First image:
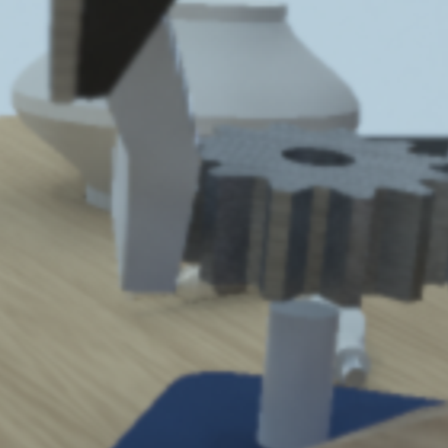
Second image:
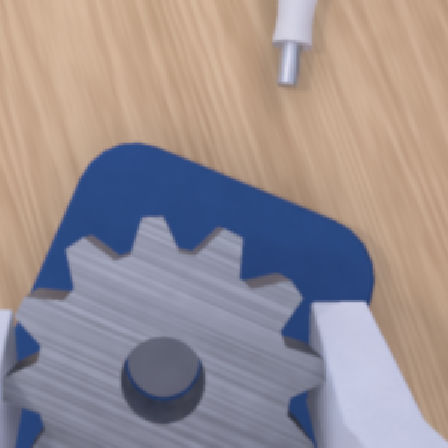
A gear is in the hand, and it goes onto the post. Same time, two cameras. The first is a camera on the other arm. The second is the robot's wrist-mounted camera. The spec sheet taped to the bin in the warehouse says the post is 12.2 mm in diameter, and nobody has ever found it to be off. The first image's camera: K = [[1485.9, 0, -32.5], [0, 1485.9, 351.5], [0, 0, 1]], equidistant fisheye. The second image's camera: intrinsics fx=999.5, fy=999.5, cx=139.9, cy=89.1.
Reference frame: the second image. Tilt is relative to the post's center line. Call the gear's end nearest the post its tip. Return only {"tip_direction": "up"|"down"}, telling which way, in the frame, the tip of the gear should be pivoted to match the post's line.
{"tip_direction": "down"}

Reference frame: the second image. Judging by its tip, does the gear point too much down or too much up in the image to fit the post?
up
